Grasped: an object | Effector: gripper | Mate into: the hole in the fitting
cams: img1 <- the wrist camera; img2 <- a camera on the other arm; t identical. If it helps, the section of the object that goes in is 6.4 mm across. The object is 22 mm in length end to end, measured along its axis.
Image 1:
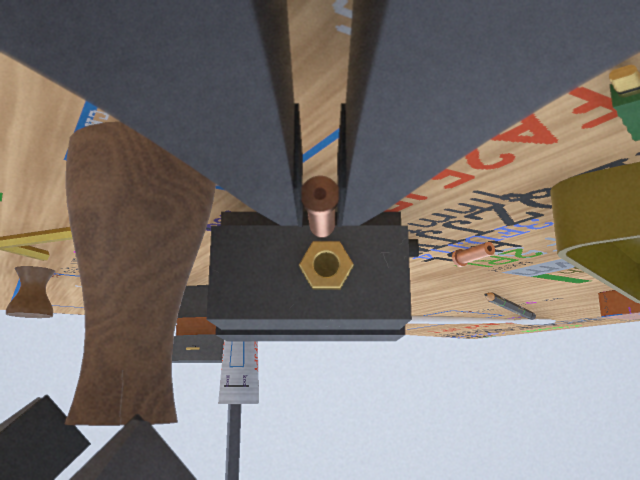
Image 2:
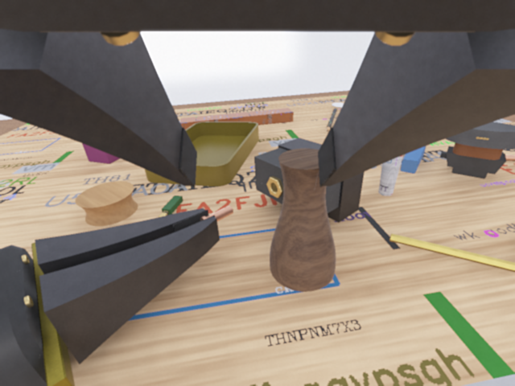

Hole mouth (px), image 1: (326, 264)
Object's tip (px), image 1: (322, 225)
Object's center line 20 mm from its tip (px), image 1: (320, 197)
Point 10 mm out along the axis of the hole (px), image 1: (326, 257)
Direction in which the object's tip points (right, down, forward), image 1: [0.03, 0.29, 0.96]
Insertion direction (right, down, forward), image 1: [0.00, 0.26, 0.97]
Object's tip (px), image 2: (230, 209)
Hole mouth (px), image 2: (273, 187)
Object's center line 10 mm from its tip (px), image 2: (219, 215)
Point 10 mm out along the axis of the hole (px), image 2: (264, 192)
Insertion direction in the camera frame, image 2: [0.78, -0.35, 0.52]
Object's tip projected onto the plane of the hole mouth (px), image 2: (275, 189)
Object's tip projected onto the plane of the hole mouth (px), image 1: (321, 261)

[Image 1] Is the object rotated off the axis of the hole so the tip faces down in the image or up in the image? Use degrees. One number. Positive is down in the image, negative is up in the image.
2

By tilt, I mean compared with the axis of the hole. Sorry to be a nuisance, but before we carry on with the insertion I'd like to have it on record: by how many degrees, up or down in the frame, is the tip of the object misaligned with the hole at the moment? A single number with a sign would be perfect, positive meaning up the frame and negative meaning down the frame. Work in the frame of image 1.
-2°

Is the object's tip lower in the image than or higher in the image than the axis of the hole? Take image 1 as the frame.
Higher

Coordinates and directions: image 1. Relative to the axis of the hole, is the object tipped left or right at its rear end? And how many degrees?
Left, 1 deg

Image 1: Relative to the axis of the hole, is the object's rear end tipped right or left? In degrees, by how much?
Left, 1 deg

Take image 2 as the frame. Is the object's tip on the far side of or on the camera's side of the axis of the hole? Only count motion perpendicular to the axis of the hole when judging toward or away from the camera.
Camera's side

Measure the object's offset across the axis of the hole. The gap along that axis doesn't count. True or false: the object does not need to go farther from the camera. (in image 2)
False

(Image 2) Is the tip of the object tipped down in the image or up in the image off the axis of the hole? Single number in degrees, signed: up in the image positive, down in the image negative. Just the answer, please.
2
